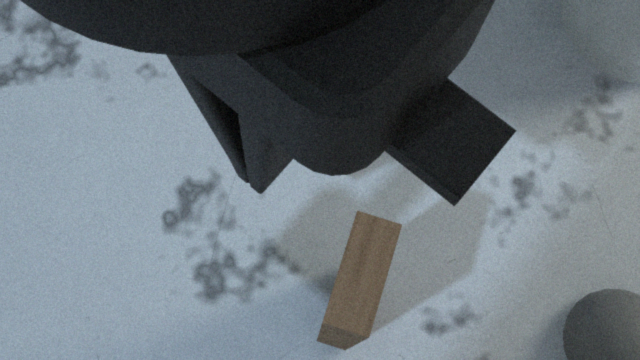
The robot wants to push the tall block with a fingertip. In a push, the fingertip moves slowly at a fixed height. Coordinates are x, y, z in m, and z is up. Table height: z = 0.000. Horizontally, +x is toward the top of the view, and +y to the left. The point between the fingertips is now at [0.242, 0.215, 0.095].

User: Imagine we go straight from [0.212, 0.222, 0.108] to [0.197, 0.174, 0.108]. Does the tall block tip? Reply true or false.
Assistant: true
